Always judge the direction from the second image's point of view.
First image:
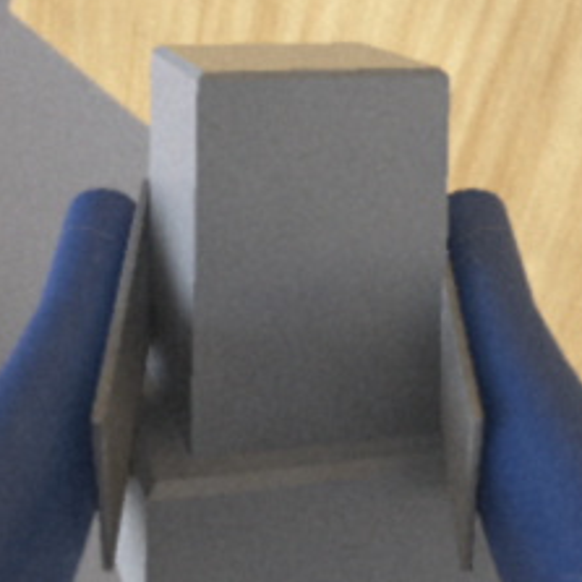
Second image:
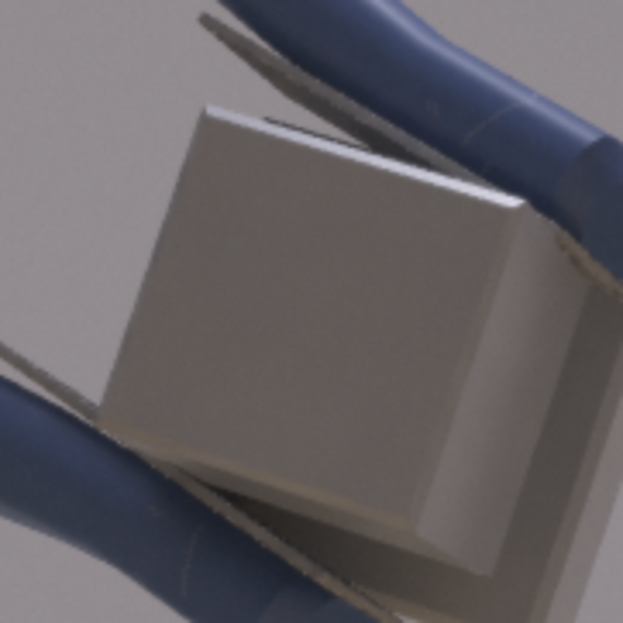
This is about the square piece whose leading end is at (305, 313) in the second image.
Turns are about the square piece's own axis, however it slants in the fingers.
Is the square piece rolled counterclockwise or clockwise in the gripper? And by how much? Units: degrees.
Counterclockwise, 16°

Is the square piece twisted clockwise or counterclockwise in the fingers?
Counterclockwise
